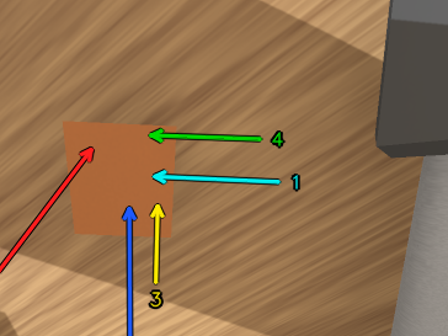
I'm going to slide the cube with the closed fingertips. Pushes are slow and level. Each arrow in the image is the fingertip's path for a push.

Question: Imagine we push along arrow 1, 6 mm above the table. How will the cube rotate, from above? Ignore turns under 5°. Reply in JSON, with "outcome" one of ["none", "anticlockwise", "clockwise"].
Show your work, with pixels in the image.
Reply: The push goes from (278, 181) to (154, 176).
In the image, it goes mostly left.
The center of mass is at (127, 178).
The push's line passes through the center of mass.
Pushing left, through the center of mass, slides it with almost no turn.
Answer: {"outcome": "none"}
